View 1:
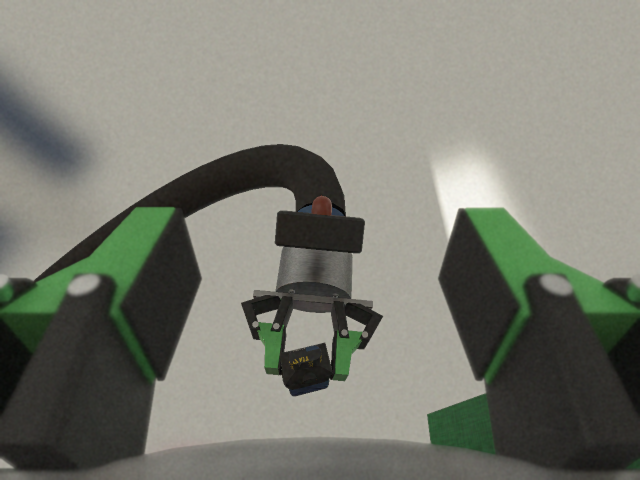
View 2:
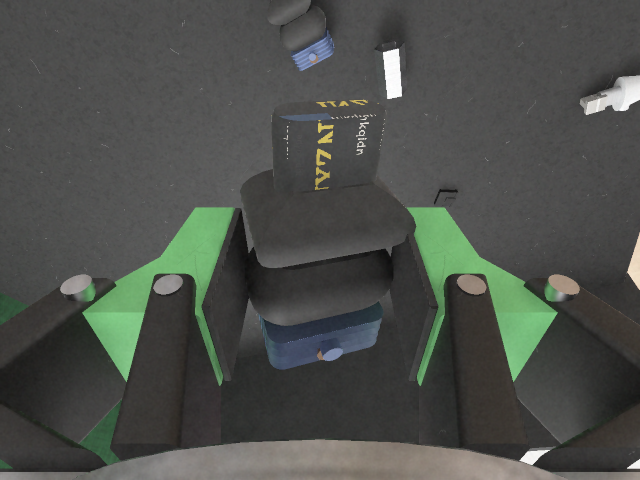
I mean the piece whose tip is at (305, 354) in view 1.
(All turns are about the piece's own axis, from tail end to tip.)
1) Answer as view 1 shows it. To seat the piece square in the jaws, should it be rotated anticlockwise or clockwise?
Clockwise

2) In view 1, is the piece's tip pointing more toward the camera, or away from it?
Toward

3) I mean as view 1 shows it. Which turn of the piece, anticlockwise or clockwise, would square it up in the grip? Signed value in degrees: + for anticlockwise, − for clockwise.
-18
